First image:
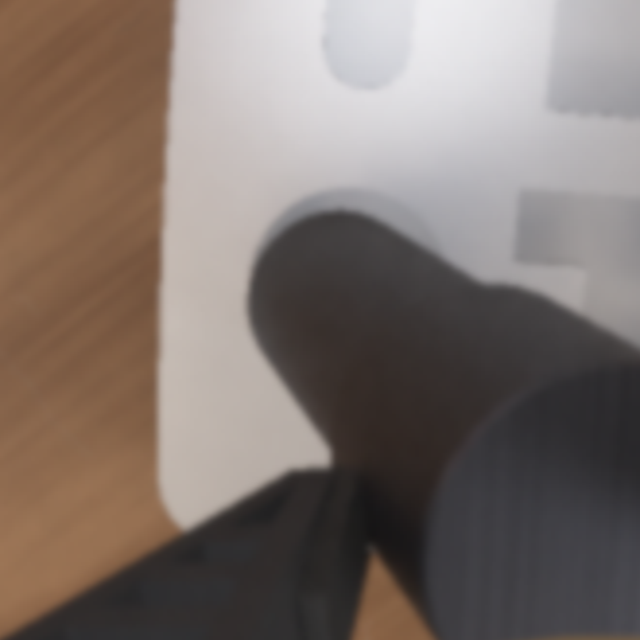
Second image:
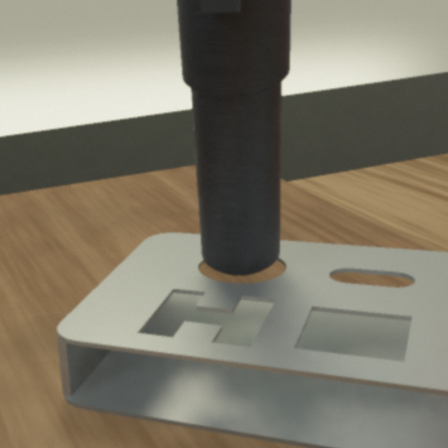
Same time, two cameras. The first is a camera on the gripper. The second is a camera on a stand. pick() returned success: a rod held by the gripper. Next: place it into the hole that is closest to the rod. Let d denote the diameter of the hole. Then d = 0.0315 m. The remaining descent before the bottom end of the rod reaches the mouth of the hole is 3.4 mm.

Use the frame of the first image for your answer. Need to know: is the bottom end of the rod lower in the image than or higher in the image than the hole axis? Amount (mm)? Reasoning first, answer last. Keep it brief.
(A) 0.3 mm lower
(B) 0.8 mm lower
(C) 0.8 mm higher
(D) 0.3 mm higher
Tip at (334, 298), hole at (349, 288)
Gap along the axis ≈ 3.4 mm
Pushed straight in, it lands at (335, 293)
Its miss has a component of 4.8 px toward the bottom of the picture
Scale that way ≈ 6.31 px/mm
Offset = 4.8 / 6.31 = 0.8 mm
=> B
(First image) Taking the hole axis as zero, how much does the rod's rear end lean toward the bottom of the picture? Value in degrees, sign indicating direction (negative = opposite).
-1
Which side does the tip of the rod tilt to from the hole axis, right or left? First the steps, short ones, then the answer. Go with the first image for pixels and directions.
Tip at (334, 298)
50 mm back along its center line: (425, 384)
If it were straight, that would be at (313, 398)
The difference has a component of 111.5 px right
At about 8.35 px/mm, that's 111.5 / 8.35 = 13.4 mm
Its rear end leans asin(13.4 / 50) = 16° that way, so its tip points left
=> left
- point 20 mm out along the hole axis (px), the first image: (343, 320)
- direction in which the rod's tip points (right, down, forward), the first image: [-0.43, -0.17, 0.89]
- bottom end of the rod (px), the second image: (240, 255)
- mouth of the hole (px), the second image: (241, 266)
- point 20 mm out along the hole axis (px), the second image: (242, 213)
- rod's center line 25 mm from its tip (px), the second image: (239, 196)
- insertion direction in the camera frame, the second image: [0.07, 0.91, 0.41]
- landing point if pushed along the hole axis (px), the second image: (240, 263)
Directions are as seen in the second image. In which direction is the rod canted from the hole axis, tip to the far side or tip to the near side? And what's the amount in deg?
far side, 15°
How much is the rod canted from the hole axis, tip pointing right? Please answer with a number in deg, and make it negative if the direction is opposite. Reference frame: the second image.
1
